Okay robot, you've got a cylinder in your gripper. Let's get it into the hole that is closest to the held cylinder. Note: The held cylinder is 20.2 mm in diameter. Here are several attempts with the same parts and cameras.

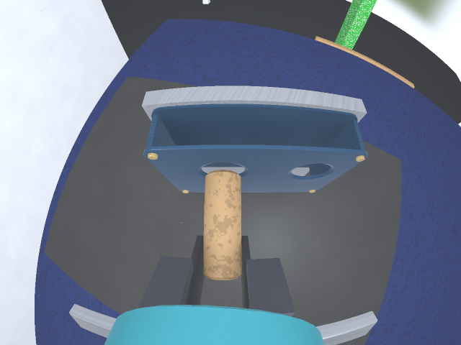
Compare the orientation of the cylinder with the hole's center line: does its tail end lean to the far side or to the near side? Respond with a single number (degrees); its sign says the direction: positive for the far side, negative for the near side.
0.0
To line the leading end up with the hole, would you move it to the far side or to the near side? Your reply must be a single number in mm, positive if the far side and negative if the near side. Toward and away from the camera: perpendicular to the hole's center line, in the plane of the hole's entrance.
0.0
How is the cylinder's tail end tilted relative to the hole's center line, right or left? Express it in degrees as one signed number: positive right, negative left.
0.0
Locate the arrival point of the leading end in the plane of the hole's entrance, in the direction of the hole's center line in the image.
(223, 171)

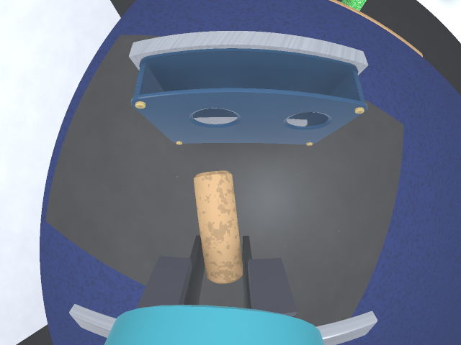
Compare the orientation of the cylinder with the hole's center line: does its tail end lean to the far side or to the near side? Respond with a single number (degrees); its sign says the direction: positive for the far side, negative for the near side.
-0.7
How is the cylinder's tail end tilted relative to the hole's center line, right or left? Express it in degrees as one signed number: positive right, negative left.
6.7
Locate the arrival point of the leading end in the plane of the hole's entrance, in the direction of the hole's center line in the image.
(213, 119)

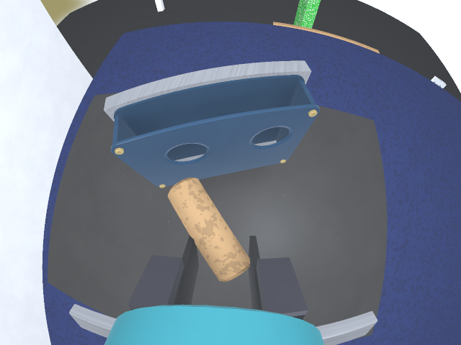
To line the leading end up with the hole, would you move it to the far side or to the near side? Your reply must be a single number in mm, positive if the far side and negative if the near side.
1.1
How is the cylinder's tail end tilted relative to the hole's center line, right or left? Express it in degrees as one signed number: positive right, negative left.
20.6
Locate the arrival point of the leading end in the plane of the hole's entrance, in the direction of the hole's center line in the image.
(177, 155)

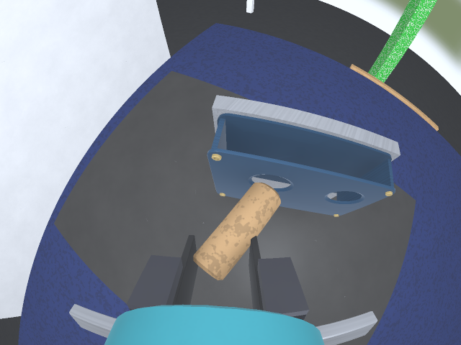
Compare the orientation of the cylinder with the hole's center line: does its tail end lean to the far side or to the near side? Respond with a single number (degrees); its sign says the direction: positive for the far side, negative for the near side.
-10.7
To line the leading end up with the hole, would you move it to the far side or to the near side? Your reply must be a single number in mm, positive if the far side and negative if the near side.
4.1
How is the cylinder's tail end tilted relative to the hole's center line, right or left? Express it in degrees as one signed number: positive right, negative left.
-25.4
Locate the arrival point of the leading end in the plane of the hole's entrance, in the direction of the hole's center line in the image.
(269, 181)
